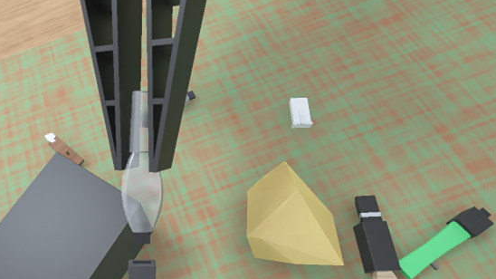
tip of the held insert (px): (142, 243)
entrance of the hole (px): (142, 262)
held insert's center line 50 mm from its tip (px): (142, 113)
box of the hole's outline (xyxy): [132, 260, 151, 263]
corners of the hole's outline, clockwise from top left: (133, 260), (151, 260), (151, 263), (132, 263)
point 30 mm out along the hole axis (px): (142, 184)
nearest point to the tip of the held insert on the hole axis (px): (142, 246)
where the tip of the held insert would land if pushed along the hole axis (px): (142, 258)

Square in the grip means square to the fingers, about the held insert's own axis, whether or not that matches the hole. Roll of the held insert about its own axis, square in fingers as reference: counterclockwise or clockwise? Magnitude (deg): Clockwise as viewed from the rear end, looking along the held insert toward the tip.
Can't tell exactly from this view: probably between 12° counterclockwise and 41° counterclockwise. I'd look again from closer, or from another side.

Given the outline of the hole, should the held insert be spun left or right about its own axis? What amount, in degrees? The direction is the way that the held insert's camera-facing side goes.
Can't tell exactly from this view: probably between 23° left and 7° right. A closer look or another angle would help.

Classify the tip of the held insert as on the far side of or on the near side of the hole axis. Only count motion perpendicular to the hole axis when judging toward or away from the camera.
far side

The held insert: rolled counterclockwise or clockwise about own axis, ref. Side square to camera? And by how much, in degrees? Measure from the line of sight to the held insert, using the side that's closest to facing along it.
Can't tell exactly from this view: somewhere between 11° clockwise and 19° counterclockwise. A closer look or another angle would help.
